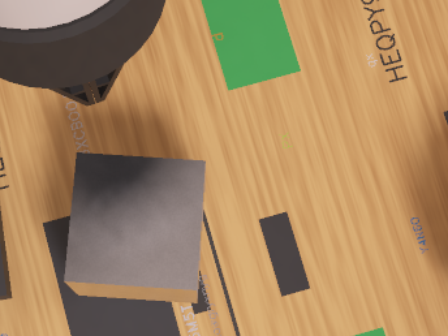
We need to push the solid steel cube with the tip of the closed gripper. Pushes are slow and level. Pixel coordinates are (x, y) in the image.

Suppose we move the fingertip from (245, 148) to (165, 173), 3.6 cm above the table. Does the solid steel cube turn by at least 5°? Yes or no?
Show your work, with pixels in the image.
In the image, it goes mostly left.
The center of mass is at (139, 230). Projected to the push's height, it's at (137, 225).
The push's line passes above the center of mass.
Pushing left, above the center of mass, turns it counterclockwise.
Answer: Yes
